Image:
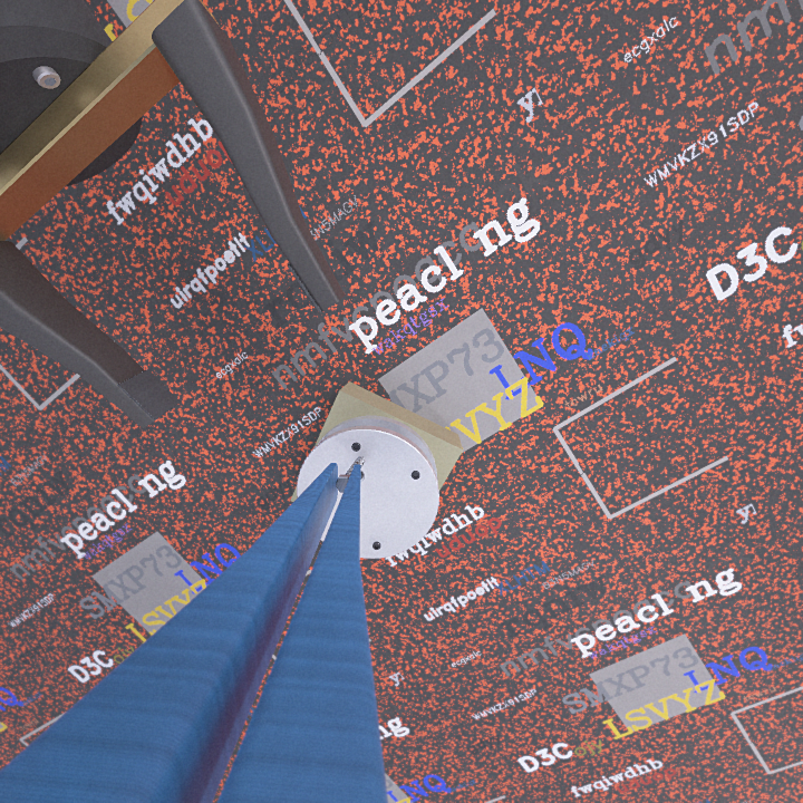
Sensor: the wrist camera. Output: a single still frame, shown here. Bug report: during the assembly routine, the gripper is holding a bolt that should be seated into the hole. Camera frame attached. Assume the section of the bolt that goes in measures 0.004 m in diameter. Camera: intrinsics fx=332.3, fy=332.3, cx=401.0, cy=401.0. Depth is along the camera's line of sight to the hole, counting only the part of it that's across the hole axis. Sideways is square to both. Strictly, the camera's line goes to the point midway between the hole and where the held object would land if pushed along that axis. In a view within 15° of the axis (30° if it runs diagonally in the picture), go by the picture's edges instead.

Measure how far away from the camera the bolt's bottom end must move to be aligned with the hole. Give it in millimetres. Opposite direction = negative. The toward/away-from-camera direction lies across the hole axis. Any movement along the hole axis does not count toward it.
9.2

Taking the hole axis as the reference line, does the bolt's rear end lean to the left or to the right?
Left

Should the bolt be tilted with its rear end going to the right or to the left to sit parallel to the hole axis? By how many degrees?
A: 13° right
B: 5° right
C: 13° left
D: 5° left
B
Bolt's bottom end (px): (360, 460)
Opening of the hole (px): (357, 475)
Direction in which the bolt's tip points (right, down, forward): [0.13, -0.19, 0.97]
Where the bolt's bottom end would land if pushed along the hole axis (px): (361, 457)
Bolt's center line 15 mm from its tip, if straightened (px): (354, 475)
